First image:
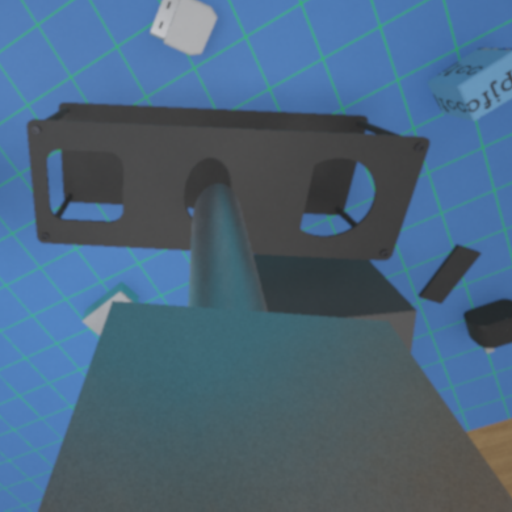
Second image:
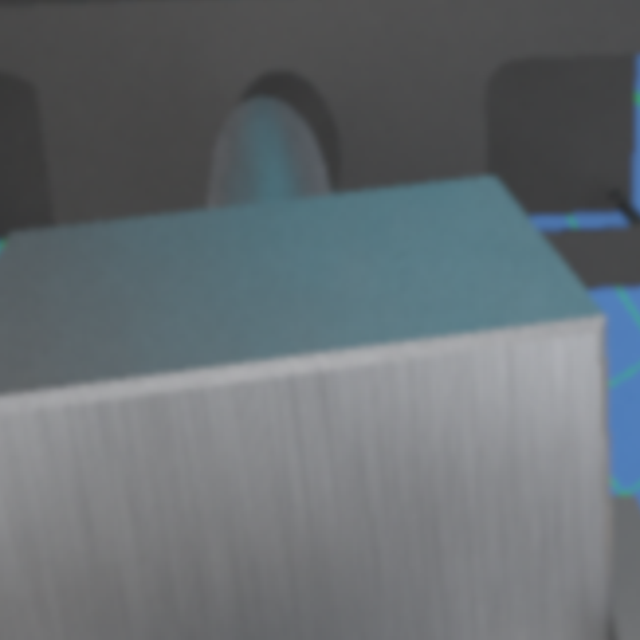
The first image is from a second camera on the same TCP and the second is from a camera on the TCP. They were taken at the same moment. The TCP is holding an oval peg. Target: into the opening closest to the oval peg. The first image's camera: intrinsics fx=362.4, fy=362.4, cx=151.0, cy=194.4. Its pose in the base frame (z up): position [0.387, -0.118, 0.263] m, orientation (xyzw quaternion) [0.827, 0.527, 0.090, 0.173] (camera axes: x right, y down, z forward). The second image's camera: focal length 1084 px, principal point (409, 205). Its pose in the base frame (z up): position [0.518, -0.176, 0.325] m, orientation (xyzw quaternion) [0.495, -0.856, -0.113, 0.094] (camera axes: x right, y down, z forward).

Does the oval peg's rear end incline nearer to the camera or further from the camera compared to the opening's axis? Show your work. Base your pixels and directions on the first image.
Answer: If it were straight, the oval peg would be seen about 28° from end-on
It's seen about 25° from end-on
Its rear end leans 28 - 25 = 3° nearer to the camera, so its leading end points further from the camera
=> Nearer

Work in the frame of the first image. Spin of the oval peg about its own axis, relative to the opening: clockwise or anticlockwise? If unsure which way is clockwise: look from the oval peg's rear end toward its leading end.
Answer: Anticlockwise

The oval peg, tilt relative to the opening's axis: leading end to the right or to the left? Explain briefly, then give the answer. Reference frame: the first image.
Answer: Leading end at (216, 220)
50 mm back along its center line: (221, 277)
If it were straight, that would be at (233, 279)
The difference has a component of 10.9 px to the left
At about 2.69 px/mm, that's 10.9 / 2.69 = 4.1 mm
Its rear end leans asin(4.1 / 50) = 5° that way, so its leading end points to the right
=> Right
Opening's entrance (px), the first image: (207, 193)
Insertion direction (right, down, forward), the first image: [0.03, -0.38, 0.92]
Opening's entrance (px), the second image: (284, 158)
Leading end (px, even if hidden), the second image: (270, 187)
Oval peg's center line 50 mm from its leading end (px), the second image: (275, 267)
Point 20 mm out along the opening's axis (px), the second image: (279, 179)
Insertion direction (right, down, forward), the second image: [-0.05, -0.29, 0.96]
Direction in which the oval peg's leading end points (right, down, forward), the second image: [-0.14, -0.29, 0.95]
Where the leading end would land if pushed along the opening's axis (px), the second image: (280, 152)
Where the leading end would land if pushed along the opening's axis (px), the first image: (209, 195)
